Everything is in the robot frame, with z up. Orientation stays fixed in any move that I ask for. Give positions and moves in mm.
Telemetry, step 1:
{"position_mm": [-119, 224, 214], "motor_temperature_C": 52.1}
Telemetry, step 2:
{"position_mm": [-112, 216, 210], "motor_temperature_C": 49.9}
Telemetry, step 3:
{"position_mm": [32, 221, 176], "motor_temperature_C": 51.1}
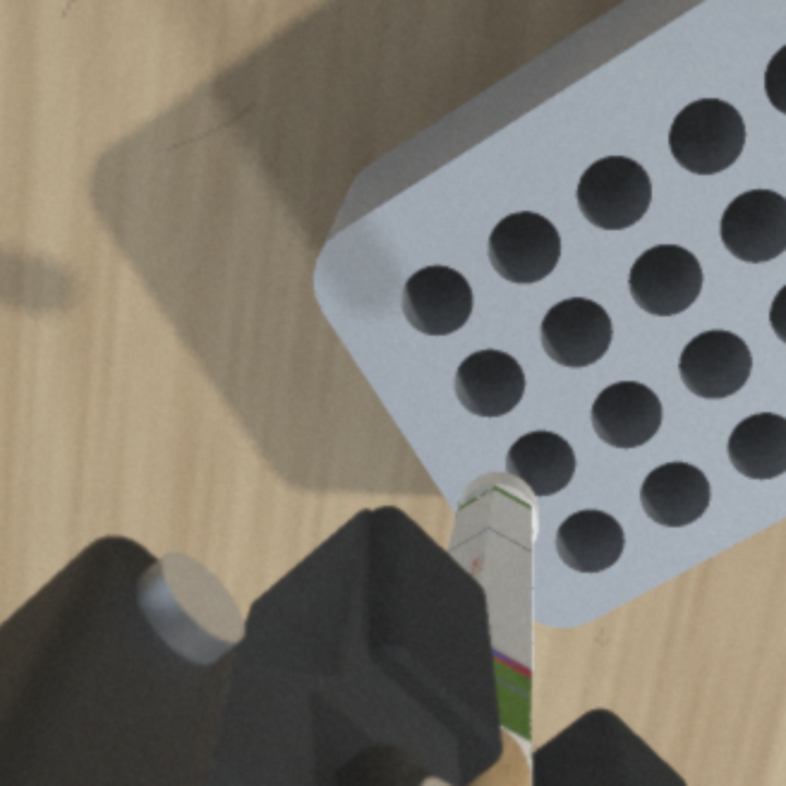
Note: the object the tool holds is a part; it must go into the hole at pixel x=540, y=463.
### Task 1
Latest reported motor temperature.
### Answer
51.1 C

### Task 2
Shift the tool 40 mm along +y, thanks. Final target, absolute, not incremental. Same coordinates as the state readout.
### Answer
[32, 261, 176]
